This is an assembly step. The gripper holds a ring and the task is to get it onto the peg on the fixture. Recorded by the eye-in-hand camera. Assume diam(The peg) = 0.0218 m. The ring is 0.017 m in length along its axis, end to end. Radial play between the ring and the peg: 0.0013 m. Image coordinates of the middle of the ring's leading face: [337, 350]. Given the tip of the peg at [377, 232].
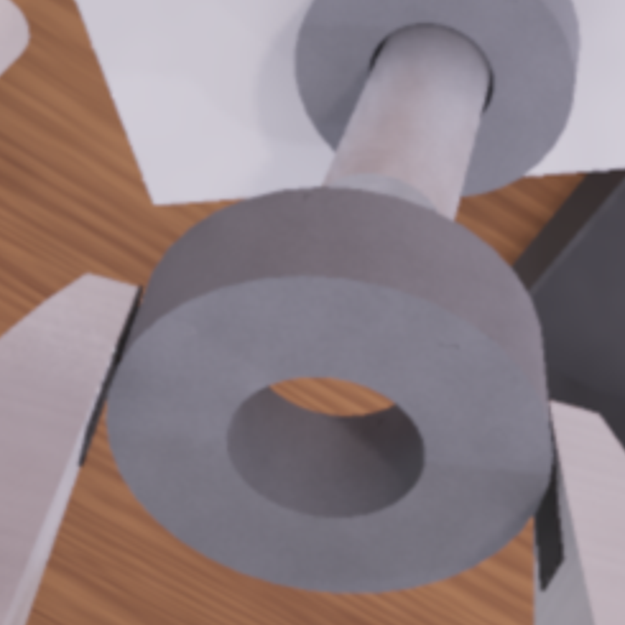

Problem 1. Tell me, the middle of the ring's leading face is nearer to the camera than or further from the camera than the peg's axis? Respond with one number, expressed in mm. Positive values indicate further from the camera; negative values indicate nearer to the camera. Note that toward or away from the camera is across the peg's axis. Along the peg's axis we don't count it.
0.0
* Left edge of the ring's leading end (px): [142, 300]
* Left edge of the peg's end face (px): [311, 208]
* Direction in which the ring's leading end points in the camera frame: [0.11, -0.51, 0.85]
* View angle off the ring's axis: 44°
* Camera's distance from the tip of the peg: 17.5 cm
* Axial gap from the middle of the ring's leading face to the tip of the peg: 26.9 mm
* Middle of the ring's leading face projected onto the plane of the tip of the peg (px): [378, 233]
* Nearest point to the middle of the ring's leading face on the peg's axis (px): [336, 349]
